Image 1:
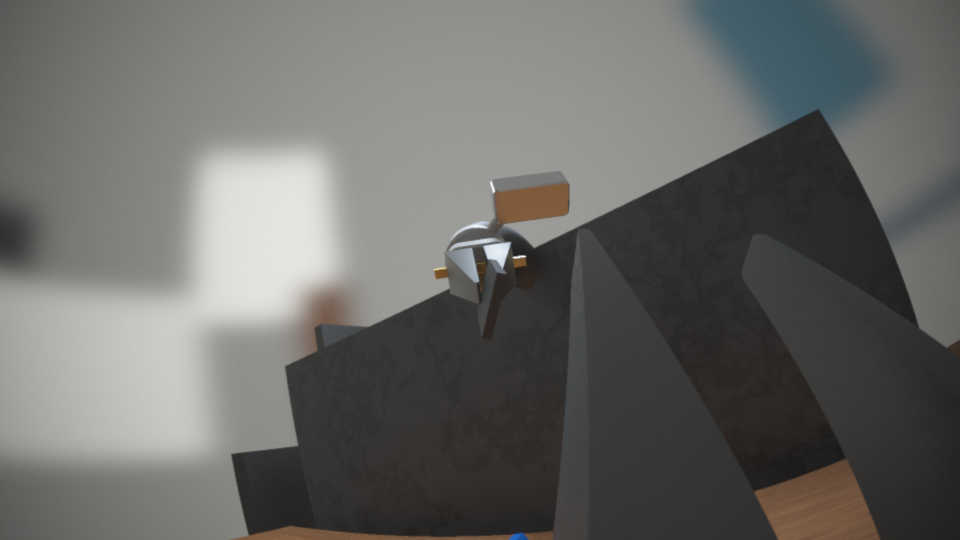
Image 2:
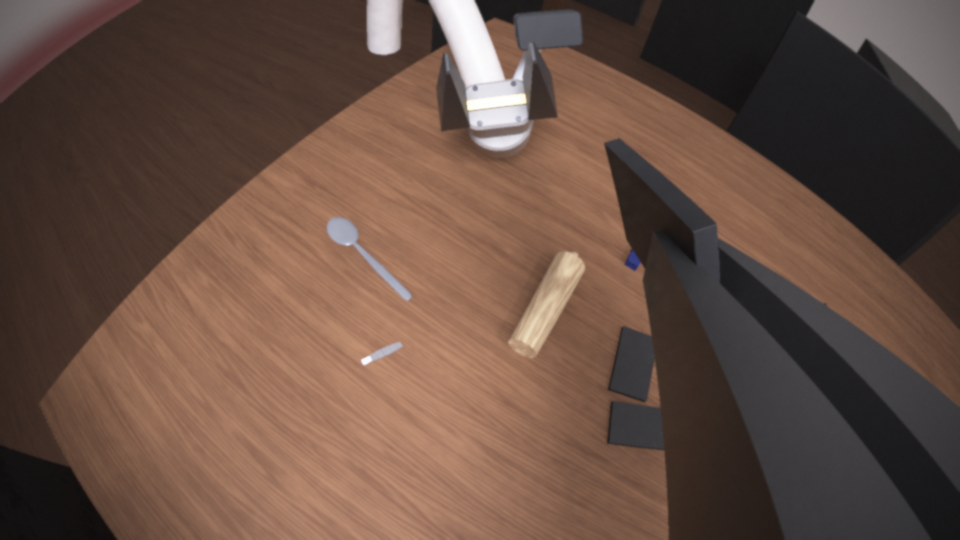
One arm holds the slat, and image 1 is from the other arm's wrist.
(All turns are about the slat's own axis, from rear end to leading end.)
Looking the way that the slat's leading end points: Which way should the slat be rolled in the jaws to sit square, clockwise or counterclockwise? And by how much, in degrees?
Clockwise, 20.6 deg
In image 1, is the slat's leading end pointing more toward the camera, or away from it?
Toward
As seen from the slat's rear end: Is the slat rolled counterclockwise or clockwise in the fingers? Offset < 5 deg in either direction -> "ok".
Counterclockwise
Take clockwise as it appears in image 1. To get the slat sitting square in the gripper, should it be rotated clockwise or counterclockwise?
Counterclockwise
